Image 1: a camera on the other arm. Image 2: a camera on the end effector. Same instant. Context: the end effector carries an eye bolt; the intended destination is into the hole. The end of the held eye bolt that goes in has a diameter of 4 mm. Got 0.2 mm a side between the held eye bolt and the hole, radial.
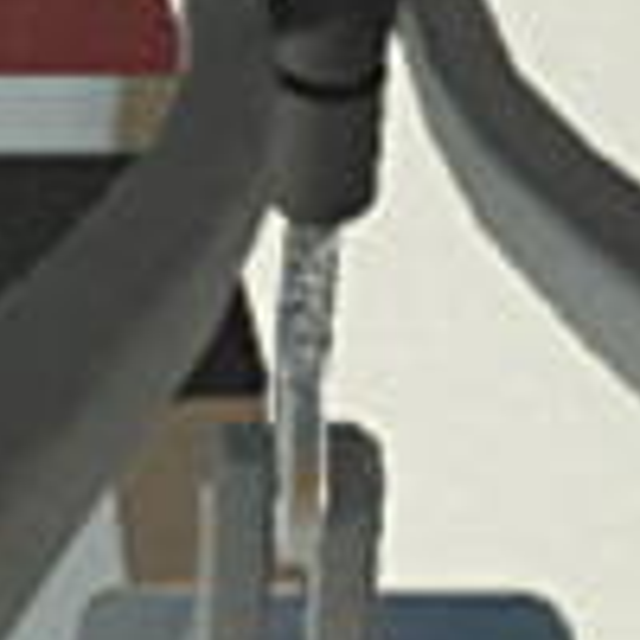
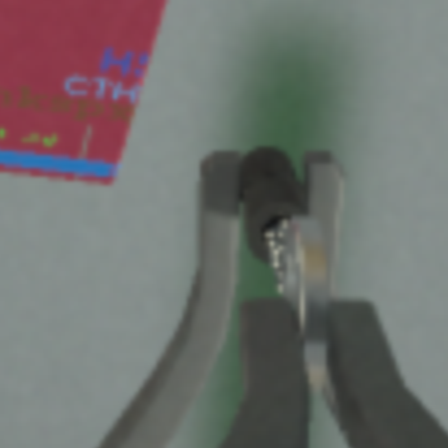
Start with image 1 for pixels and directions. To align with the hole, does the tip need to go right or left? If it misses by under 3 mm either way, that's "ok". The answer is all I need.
ok
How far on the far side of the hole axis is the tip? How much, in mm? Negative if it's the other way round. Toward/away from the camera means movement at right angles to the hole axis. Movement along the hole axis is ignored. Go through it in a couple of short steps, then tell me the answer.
Image 1: tip at (312, 227), hole at (317, 183)
Image 2: tip at (283, 237), hole at (280, 234)
Let g be the gap along the axis, d the offset away from image 1's camera, and s the offset to the right in image 1
s ≈ -0.1 mm
In image 1 it looks 2.8 mm out along the axis: 0.74 g - 0.67 d = 2.8
In image 2 it looks 0.4 mm out along the axis: 0.36 g - 0.92 d - 0.11 s = 0.4
Solving: g = 5.3 mm, d = 1.6 mm
=> 1.6
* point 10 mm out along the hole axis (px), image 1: (310, 301)
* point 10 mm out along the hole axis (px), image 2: (288, 267)
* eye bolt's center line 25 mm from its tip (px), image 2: (312, 336)
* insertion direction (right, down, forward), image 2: [-0.03, -0.20, 0.98]
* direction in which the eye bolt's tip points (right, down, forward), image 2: [-0.05, -0.20, 0.98]
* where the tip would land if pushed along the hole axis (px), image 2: (279, 221)
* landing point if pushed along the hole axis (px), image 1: (317, 164)
